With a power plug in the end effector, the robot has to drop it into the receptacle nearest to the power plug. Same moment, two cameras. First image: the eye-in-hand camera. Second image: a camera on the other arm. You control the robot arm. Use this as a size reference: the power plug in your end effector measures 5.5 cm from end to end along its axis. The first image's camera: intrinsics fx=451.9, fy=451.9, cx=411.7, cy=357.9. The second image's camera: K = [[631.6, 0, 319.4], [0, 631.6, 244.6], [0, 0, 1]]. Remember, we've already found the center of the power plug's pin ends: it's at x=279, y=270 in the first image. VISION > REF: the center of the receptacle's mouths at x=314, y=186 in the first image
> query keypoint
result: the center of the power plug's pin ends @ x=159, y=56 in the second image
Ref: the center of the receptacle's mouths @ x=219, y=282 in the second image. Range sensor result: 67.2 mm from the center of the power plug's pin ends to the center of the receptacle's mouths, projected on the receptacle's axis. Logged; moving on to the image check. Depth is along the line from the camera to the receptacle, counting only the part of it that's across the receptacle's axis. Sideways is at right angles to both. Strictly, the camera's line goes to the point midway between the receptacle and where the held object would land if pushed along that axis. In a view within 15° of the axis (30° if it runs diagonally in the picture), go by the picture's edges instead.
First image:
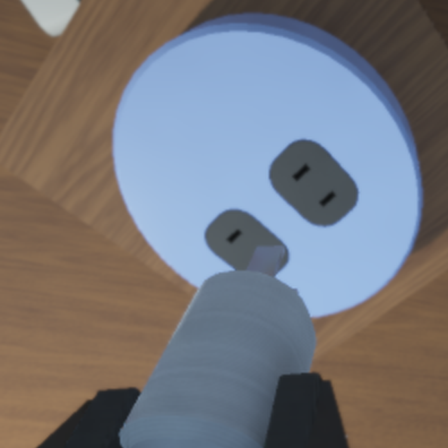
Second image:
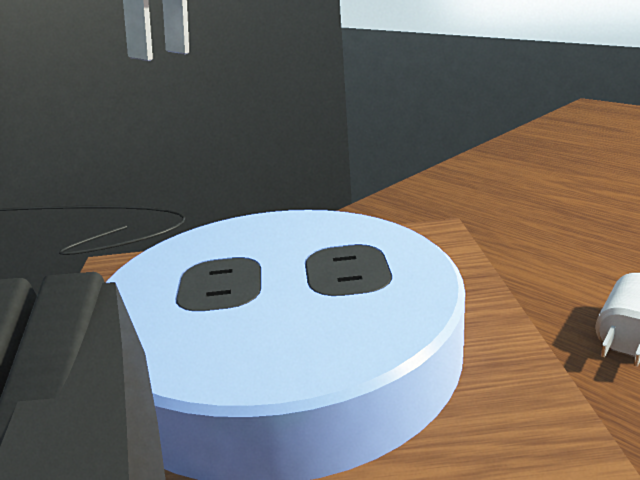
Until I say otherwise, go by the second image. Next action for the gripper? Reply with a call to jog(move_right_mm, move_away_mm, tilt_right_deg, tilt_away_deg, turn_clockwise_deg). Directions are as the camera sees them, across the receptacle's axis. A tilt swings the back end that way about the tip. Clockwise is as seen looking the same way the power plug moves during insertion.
jog(5.1, 5.7, -7, 1, -35)
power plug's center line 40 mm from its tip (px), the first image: x=228, y=403
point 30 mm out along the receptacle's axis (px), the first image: x=305, y=225
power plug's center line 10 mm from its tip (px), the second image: x=156, y=12
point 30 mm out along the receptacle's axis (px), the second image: x=203, y=188
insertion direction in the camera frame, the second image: [0.08, 0.89, 0.45]
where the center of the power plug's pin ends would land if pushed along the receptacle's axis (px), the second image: x=203, y=294
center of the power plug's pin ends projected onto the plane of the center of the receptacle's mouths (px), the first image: x=309, y=164
